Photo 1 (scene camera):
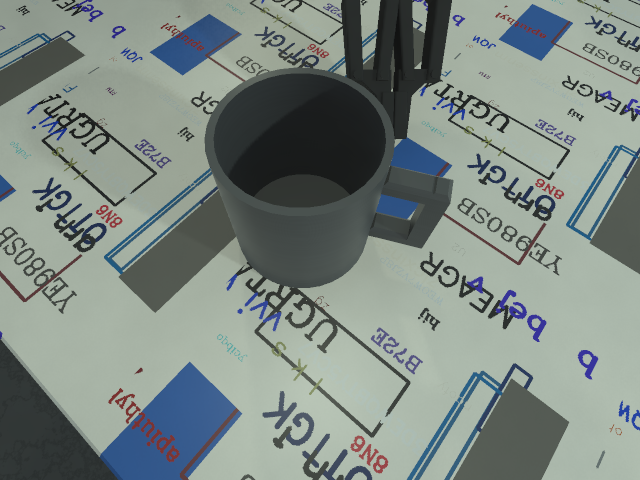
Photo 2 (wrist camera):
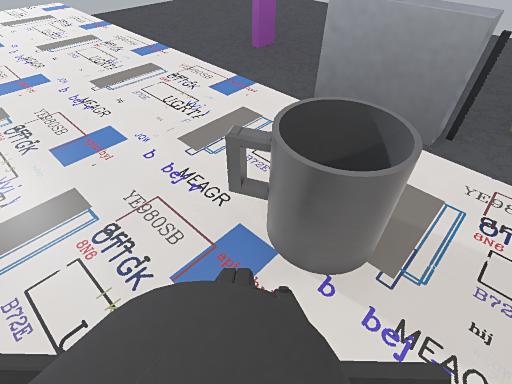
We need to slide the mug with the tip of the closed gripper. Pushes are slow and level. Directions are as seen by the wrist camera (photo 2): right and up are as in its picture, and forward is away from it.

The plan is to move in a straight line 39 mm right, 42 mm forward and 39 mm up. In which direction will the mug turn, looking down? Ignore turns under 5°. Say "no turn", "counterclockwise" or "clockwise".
clockwise

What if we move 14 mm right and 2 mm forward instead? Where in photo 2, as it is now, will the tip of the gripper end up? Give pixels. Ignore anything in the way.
(262, 281)
